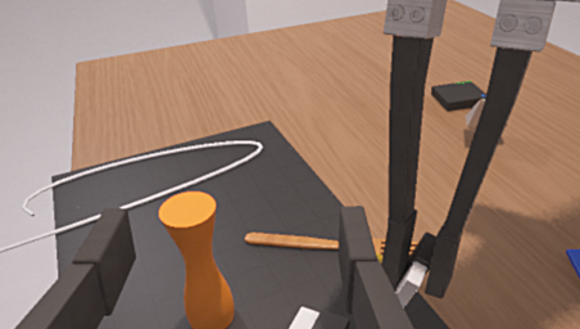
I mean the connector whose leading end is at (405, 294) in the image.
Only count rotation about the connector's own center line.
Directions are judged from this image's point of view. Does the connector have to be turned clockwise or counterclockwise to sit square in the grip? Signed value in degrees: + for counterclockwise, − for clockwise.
18.0

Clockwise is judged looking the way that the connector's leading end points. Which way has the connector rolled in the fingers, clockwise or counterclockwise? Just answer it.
Counterclockwise

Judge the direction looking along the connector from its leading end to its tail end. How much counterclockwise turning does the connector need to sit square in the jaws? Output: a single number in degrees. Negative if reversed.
18.0

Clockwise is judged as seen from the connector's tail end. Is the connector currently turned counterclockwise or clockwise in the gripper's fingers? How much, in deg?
Counterclockwise, 18.0 degrees
